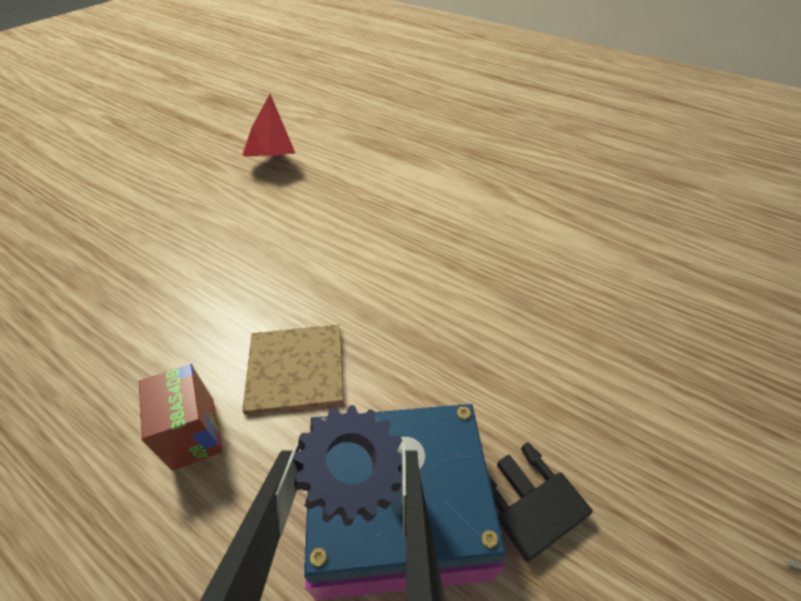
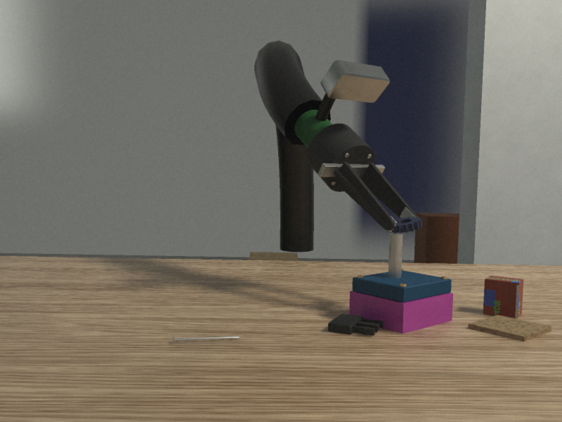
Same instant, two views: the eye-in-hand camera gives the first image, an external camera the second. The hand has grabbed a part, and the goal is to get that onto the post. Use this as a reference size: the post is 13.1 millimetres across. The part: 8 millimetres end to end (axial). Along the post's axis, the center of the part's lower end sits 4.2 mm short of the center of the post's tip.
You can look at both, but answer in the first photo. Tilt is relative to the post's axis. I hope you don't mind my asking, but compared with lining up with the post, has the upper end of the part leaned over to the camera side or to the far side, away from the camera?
Camera side
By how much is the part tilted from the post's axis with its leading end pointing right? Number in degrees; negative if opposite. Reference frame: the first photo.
-13.2
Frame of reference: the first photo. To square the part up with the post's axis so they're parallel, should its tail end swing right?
No
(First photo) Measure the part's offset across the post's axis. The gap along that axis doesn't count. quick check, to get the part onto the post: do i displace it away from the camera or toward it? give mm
away from the camera, 3.1 mm
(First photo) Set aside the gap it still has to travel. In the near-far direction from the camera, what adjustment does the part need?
Move it farther from the camera.
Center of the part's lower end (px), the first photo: [348, 466]
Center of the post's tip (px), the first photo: [405, 455]
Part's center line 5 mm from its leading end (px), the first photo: [350, 460]
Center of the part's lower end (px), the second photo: [405, 228]
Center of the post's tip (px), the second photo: [396, 233]
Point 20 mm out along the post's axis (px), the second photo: [396, 214]
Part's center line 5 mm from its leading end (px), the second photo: [404, 223]
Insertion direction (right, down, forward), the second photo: [-0.02, 1.00, 0.08]
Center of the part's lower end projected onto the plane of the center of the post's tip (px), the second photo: [404, 232]
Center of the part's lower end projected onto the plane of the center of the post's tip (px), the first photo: [349, 471]
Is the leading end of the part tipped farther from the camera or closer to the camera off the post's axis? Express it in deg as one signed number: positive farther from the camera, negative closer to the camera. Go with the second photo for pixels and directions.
9.0
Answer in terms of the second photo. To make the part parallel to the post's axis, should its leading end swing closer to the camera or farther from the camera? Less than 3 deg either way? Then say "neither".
Closer
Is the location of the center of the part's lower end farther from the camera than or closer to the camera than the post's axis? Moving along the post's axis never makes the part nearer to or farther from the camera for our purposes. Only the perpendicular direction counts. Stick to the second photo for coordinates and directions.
Farther
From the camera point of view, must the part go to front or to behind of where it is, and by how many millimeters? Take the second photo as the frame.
To front, 17.1 mm
